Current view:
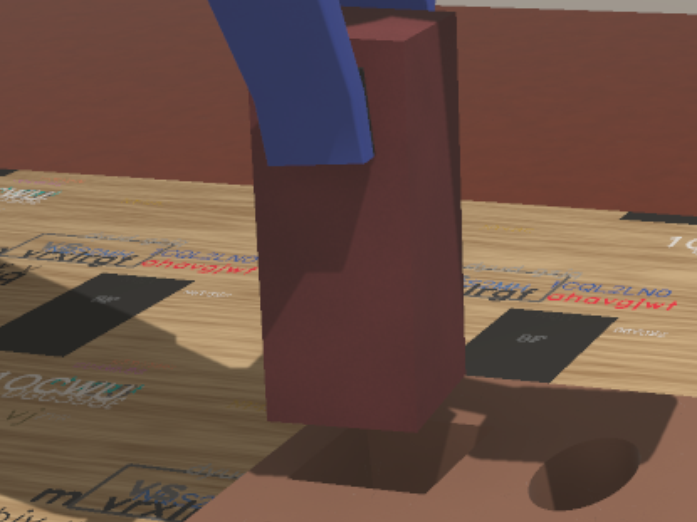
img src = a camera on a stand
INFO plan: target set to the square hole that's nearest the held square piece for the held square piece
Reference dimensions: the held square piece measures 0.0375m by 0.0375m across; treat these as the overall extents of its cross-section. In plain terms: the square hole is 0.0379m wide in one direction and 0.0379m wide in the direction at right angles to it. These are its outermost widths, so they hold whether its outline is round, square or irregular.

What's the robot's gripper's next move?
Tilt the held square piece's tail end 3.7° to the left, pivoting on its tip. Twist it 9.1° clockwise, as seen from its tail end. Shift the held square piece 4 mm to the right and 3 mm nearer to the camera. Then push it straight in.

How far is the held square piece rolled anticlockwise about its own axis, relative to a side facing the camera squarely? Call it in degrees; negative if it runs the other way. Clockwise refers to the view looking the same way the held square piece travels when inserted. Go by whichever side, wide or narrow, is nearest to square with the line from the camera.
-21.5
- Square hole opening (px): [393, 452]
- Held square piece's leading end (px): [370, 397]
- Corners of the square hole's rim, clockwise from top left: [286, 478], [364, 414], [494, 427], [424, 494]
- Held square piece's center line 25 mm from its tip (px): [366, 303]
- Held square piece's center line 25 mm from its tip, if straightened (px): [359, 304]
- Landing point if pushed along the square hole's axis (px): [375, 449]
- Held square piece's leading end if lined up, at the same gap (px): [387, 399]
